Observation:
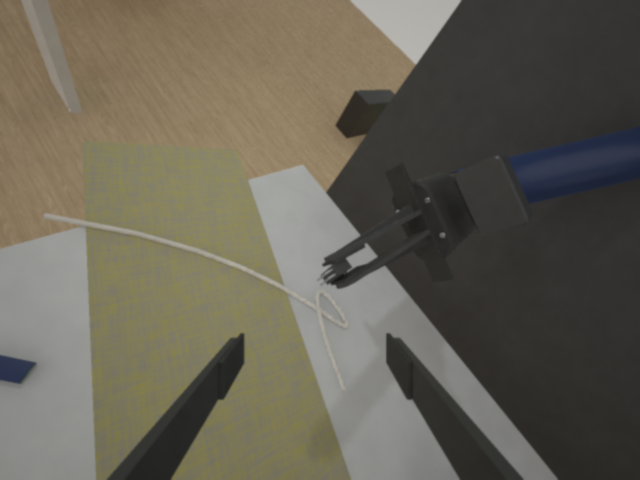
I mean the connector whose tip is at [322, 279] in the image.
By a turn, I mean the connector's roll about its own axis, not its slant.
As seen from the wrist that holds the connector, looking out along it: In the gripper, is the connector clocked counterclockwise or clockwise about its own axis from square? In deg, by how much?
16° clockwise
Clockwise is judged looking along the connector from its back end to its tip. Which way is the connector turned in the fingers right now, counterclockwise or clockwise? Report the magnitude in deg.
16° clockwise
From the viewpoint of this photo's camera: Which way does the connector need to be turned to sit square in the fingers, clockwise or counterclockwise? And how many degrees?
16° clockwise
